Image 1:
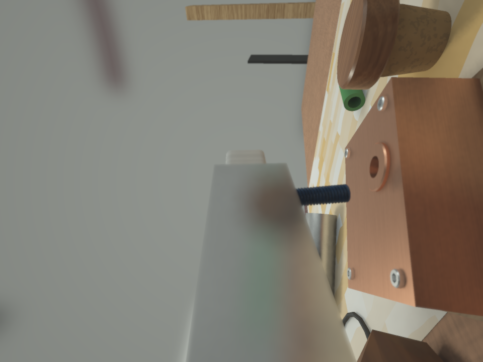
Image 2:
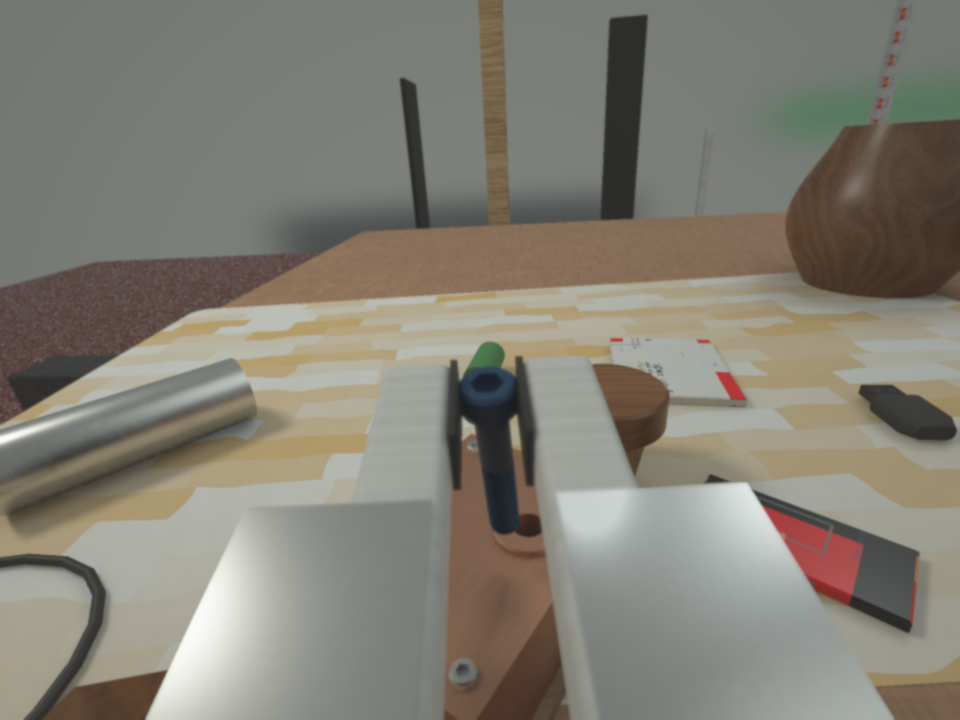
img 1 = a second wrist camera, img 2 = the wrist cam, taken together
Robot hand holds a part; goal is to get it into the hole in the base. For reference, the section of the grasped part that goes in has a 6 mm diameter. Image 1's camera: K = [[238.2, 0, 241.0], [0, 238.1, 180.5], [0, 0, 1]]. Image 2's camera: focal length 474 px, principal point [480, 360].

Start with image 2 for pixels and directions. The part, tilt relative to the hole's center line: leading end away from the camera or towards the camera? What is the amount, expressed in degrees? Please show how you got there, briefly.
If it were straight, the part would be seen about 47° from end-on
It's seen about 35° from end-on
Its tail end leans 47 - 35 = 12° towards the camera, so its leading end points away from the camera
Answer: 12° away

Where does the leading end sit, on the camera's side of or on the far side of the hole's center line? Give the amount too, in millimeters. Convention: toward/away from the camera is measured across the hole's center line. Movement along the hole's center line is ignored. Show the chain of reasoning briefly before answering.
Image 2: leading end at [504, 522], hole at [528, 524]
Image 1: leading end at [346, 193], hole at [374, 167]
Let g be the gap along the axis, d the offset away from image 2's camera, and s the offset to the right in image 2
s ≈ -4.8 mm
In image 2 it looks 0.4 mm out along the axis: 0.73 g + 0.69 d + 0.02 s = 0.4
In image 1 it looks 6.6 mm out along the axis: 0.94 g + 0.3 d - 0.19 s = 6.6
Solving: g = 8.8 mm, d = -8.6 mm
Answer: 8.6 mm to the camera's side

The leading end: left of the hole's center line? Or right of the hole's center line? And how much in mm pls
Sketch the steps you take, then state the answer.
Leading end at [504, 522], hole at [528, 524]
Gap along the axis ≈ 8.8 mm
Pushed straight in, it lands at [506, 555]
Its miss has a component of 22.8 px left
Scale that way ≈ 4.74 px/mm
Offset = 22.8 / 4.74 = 4.8 mm
Answer: 4.8 mm left

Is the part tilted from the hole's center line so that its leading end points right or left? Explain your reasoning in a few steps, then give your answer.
Leading end at [504, 522]
30 mm back along its center line: [490, 409]
If it were straight, that would be at [498, 386]
The difference has a component of 7.6 px left
At about 6.08 px/mm, that's 7.6 / 6.08 = 1.2 mm
Its tail end leans asin(1.2 / 30) = 2° that way, so its leading end points right
Answer: right

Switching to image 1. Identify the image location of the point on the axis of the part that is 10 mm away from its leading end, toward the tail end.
[314, 195]

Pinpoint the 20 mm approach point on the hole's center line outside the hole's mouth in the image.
[310, 162]

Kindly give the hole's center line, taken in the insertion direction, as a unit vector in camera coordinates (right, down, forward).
[0.99, 0.08, -0.14]

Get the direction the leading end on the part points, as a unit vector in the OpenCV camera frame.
[1.00, -0.09, 0.01]

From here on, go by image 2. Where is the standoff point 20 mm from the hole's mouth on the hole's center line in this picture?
[526, 448]

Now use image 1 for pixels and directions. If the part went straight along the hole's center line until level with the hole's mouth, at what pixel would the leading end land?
[376, 195]
